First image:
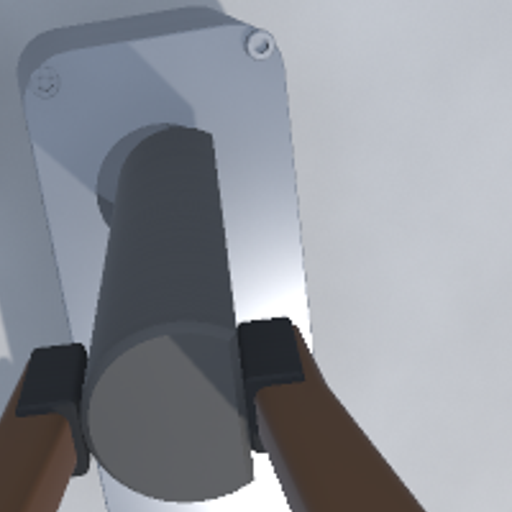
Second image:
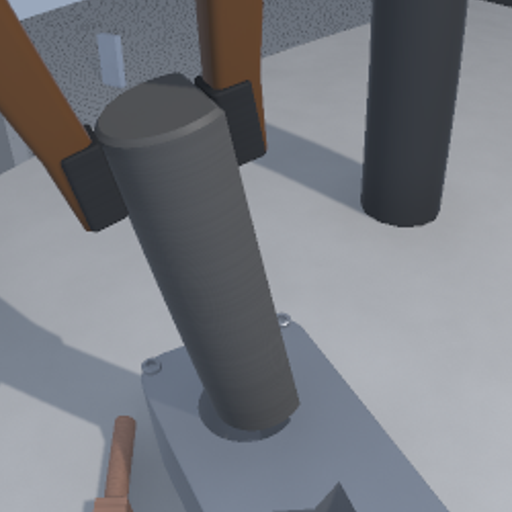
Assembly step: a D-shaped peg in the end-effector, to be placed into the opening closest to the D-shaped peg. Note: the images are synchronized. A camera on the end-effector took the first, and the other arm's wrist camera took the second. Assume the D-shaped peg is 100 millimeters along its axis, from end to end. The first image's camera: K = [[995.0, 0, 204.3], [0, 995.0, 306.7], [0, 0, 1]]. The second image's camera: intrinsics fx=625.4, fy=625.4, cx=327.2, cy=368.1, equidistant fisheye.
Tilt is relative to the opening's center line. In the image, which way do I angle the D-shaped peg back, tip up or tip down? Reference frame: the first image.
Tip down
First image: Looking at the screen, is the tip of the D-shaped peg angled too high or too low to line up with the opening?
Too high
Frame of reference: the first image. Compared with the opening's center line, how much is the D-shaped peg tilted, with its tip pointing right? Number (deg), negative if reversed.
11
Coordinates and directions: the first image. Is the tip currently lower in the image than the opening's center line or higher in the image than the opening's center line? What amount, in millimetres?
Higher, 0.6 mm
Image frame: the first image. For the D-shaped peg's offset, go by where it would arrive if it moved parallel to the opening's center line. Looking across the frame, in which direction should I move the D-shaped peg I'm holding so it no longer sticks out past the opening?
To the left.
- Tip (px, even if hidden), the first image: (182, 189)
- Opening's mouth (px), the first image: (162, 189)
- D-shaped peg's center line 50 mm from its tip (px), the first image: (183, 276)
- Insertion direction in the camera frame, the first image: [-0.21, -0.37, 0.91]
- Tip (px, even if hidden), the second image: (258, 391)
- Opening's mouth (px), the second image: (246, 403)
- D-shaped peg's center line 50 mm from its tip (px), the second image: (218, 276)
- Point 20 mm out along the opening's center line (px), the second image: (242, 357)
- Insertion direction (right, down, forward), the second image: [-0.03, 0.70, 0.71]
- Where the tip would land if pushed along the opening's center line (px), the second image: (259, 398)
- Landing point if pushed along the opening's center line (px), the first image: (179, 185)
